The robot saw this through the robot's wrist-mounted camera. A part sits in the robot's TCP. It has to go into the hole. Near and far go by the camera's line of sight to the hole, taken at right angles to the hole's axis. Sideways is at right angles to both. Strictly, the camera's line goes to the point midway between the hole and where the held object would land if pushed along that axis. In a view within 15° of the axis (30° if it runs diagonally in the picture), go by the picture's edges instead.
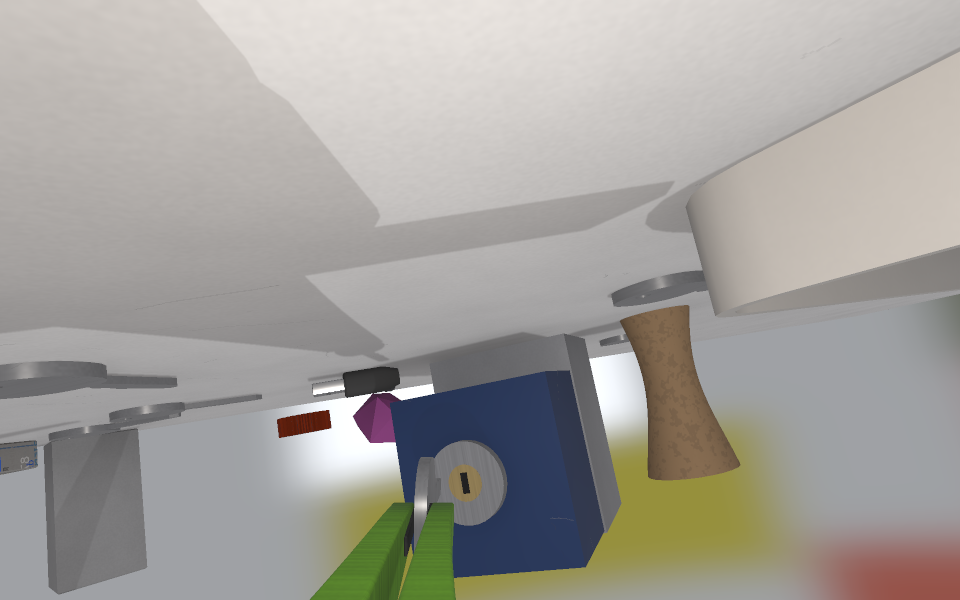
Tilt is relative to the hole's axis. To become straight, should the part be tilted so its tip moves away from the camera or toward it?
It should be tilted so its tip moves toward the camera.
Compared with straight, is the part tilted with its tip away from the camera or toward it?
It's tilted with its tip away from the camera.
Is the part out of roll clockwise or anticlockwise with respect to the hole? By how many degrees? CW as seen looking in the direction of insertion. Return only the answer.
Clockwise, 10.8 degrees
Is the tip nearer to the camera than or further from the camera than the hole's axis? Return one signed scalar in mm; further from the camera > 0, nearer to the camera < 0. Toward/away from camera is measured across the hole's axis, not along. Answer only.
2.8
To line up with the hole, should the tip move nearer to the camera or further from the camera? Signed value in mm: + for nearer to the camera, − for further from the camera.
2.8
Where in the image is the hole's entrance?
[465, 483]
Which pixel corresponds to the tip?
[438, 482]
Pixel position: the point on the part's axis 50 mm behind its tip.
[422, 516]
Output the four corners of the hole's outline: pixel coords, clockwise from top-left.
[459, 473], [466, 472], [470, 493], [463, 494]
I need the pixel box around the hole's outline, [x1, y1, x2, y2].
[459, 472, 470, 494]
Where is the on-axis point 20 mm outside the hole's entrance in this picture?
[440, 496]
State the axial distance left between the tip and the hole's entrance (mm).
12.4 mm
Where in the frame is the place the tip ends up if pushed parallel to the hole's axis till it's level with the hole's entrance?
[453, 475]
